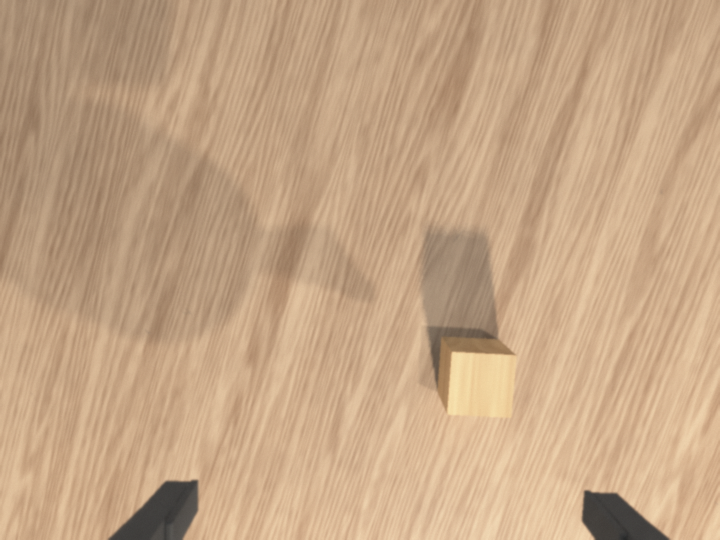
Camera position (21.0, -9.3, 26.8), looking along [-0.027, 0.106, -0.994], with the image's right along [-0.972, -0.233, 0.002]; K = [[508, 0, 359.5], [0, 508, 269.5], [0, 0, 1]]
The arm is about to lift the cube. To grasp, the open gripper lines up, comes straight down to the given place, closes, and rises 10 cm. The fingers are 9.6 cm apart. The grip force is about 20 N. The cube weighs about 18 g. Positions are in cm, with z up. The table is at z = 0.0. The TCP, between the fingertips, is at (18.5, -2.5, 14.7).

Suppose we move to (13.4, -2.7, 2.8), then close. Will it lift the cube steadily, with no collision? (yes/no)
yes

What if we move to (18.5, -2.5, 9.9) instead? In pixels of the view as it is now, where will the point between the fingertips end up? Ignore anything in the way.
(384, 421)

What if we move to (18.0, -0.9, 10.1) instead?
(385, 471)
